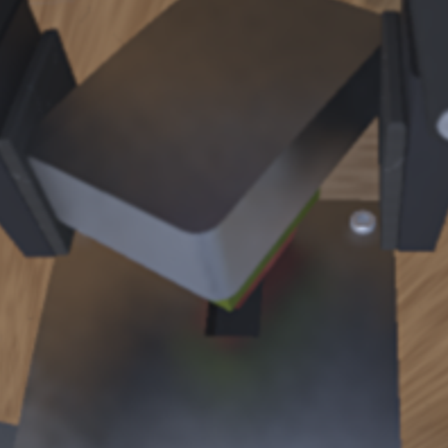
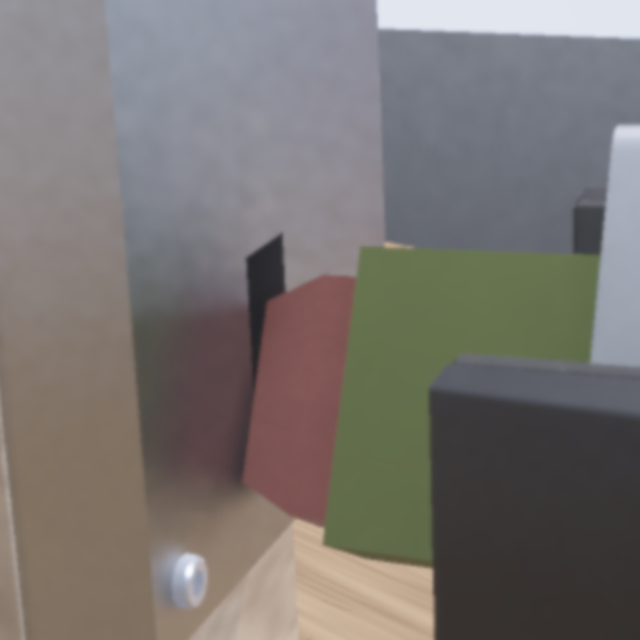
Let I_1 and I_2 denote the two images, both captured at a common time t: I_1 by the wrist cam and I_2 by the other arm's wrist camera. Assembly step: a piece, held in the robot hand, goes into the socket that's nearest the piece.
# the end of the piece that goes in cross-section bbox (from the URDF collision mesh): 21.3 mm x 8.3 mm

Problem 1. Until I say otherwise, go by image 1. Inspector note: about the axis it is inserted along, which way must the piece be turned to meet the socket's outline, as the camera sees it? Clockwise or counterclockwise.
counterclockwise
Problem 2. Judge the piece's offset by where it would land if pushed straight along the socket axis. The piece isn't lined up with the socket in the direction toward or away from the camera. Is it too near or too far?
Too far
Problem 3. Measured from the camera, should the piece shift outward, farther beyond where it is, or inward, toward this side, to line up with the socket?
Inward
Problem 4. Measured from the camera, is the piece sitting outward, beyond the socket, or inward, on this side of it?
Outward
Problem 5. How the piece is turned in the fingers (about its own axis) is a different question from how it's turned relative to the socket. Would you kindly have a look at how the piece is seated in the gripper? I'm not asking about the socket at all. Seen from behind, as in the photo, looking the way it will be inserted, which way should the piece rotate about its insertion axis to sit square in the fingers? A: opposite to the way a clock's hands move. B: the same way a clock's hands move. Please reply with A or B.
A
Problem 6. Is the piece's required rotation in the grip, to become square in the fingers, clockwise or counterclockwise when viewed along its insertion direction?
Counterclockwise
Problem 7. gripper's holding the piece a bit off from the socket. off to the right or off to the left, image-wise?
to the right
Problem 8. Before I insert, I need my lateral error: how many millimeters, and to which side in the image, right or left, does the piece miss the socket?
3 mm, right
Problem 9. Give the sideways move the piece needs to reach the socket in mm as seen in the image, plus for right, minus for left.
-3 mm
